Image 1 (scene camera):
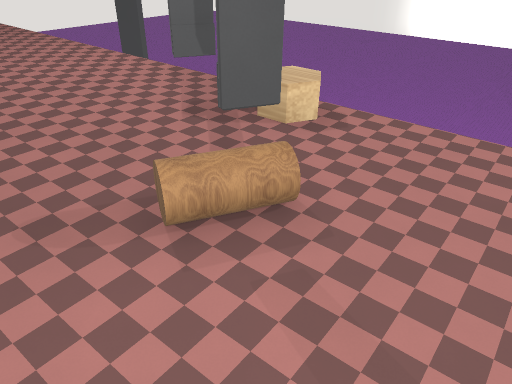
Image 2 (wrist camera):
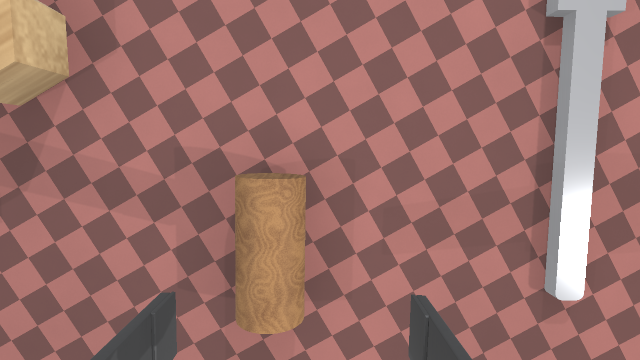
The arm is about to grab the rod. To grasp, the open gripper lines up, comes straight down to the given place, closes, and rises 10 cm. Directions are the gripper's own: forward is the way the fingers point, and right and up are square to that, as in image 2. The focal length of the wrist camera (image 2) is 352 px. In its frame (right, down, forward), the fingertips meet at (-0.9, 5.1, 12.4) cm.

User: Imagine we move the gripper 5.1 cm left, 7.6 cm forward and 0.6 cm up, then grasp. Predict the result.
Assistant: A finger hits the rod on the way in.

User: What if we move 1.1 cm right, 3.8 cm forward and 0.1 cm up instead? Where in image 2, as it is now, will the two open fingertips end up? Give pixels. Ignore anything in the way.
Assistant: (232, 279) and (410, 282)

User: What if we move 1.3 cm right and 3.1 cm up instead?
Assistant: (212, 237) and (450, 241)
